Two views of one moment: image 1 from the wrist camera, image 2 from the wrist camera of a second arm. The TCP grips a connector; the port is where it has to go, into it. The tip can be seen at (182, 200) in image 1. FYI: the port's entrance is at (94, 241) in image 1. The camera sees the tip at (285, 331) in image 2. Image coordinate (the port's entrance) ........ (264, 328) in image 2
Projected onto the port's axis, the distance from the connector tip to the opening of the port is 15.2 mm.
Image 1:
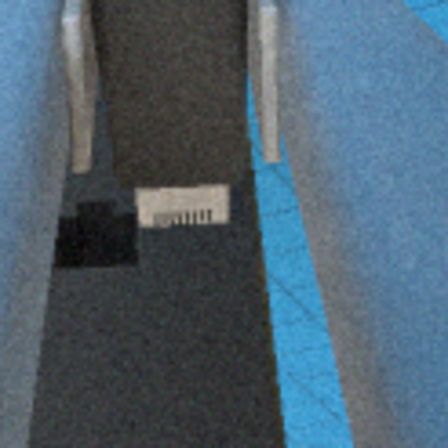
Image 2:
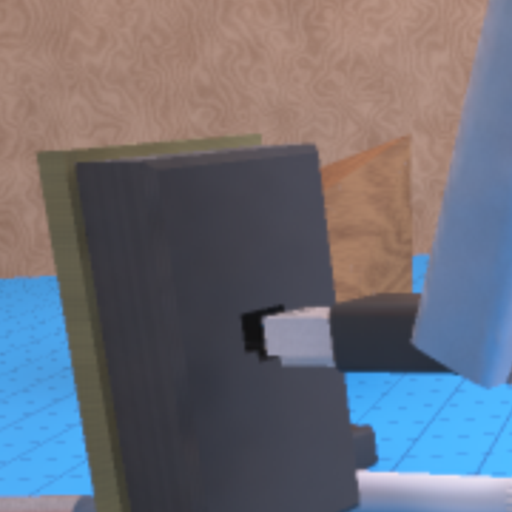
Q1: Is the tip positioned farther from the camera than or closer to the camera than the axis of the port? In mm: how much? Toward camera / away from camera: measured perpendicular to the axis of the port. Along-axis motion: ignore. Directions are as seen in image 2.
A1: closer, 13.2 mm
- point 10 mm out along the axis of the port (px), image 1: (89, 209)
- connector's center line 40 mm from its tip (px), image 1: (171, 31)
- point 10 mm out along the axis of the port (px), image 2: (308, 329)
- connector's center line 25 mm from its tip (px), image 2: (407, 332)
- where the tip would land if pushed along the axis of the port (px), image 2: (216, 330)
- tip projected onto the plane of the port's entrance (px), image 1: (184, 249)
